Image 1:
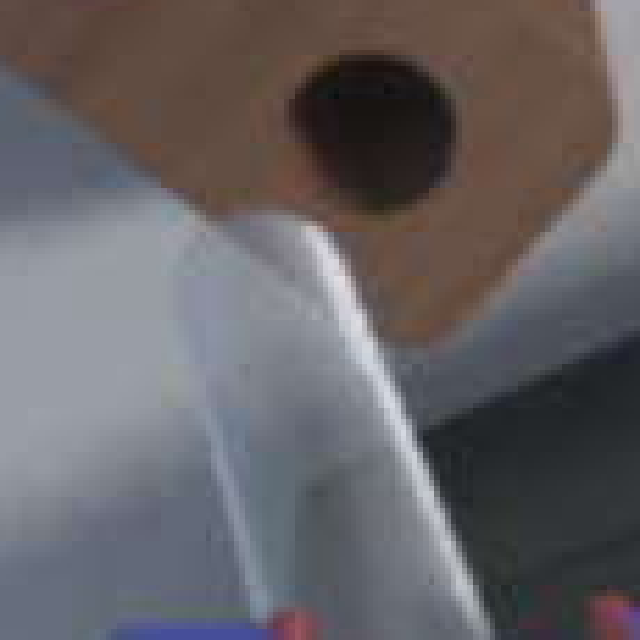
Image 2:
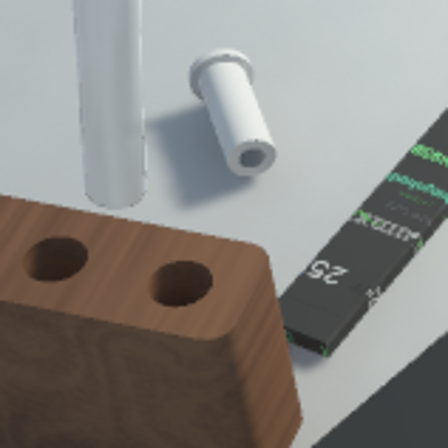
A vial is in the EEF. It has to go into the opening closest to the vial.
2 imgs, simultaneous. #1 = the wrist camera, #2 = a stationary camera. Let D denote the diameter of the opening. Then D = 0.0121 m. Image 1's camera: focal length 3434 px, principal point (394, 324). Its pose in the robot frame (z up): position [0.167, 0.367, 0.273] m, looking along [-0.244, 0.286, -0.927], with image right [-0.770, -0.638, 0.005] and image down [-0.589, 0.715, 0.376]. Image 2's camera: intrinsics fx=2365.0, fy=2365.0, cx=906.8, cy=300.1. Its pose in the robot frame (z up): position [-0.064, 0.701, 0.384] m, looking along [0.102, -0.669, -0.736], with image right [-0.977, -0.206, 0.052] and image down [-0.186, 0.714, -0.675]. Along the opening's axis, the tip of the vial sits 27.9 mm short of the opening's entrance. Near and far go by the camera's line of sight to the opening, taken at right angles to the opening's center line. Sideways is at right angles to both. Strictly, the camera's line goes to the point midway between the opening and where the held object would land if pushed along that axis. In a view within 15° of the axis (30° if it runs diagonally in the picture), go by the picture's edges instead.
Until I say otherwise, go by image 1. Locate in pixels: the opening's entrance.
(370, 134)

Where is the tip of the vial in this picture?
(258, 286)

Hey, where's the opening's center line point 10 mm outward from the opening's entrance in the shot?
(370, 183)

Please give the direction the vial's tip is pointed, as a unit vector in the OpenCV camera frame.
[-0.16, -0.38, 0.91]

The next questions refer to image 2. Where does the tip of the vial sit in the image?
(115, 191)

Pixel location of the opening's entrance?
(180, 283)

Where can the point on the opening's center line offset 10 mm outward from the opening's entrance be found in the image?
(170, 247)

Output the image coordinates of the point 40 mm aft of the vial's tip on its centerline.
(106, 16)

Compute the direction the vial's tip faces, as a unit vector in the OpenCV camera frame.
[-0.19, 0.71, 0.68]

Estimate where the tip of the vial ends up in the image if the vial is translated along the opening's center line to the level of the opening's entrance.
(144, 296)

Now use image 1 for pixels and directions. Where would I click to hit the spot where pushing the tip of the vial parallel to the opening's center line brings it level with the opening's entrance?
(271, 140)

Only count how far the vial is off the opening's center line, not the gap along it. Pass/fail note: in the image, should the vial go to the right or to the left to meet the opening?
To the right

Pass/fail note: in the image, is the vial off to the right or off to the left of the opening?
Off to the left

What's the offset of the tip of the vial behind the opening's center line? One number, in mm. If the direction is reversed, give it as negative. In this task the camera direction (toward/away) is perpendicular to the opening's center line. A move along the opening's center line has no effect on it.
0.7

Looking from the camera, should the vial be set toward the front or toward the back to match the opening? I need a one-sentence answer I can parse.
It should be set toward the front.
